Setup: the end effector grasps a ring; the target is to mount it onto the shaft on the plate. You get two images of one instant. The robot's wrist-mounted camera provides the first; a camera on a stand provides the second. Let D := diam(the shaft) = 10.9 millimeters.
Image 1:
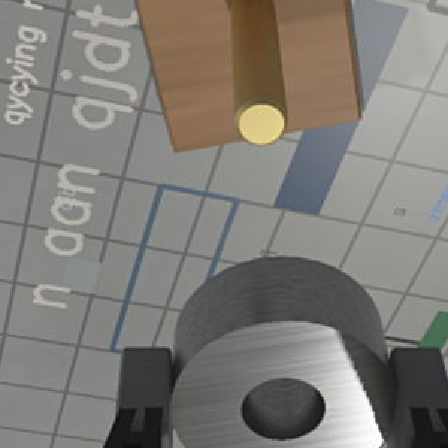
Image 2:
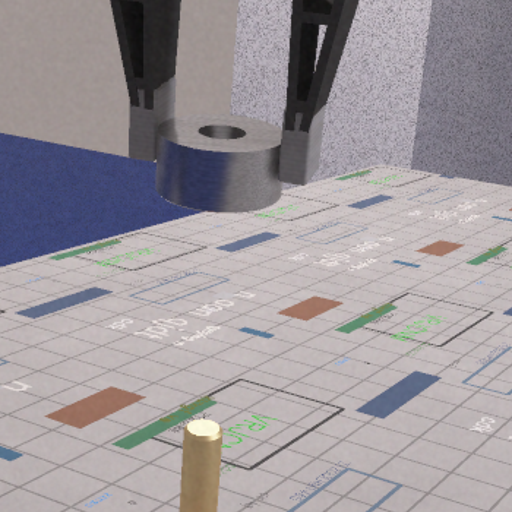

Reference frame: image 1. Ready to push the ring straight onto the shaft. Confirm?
Yes. It's lined up and straight, so slide it straight on.
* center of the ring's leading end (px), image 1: [278, 341]
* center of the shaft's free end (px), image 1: [261, 124]
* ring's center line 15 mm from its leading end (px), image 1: [283, 408]
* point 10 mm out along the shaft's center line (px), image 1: [263, 148]
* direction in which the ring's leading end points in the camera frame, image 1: [0.00, -0.61, 0.79]
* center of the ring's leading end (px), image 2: [218, 190]
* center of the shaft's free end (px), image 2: [203, 427]
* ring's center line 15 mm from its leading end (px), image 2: [222, 132]
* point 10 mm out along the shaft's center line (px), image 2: [205, 396]
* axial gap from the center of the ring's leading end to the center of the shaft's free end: 6.9 cm
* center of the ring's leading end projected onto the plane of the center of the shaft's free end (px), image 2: [203, 427]
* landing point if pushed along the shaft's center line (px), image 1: [261, 124]
